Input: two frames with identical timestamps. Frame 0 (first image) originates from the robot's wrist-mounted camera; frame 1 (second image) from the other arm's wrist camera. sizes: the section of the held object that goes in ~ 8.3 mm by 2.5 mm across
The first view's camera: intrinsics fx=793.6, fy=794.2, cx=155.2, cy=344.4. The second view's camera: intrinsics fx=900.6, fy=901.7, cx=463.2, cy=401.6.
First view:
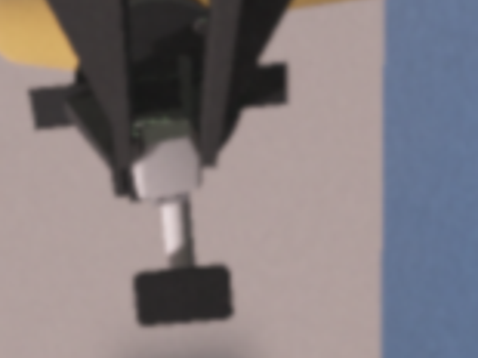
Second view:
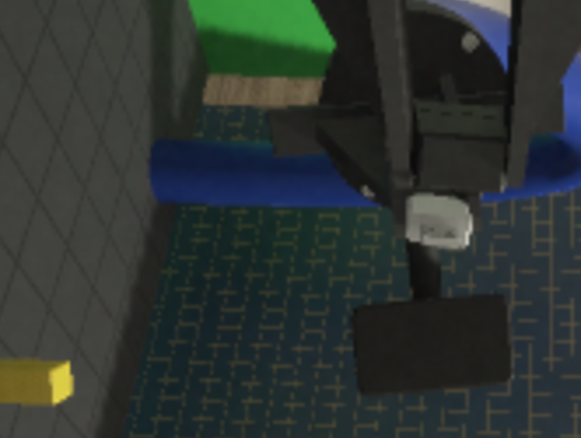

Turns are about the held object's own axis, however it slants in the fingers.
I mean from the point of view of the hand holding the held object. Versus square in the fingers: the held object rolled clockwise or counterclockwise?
Counterclockwise
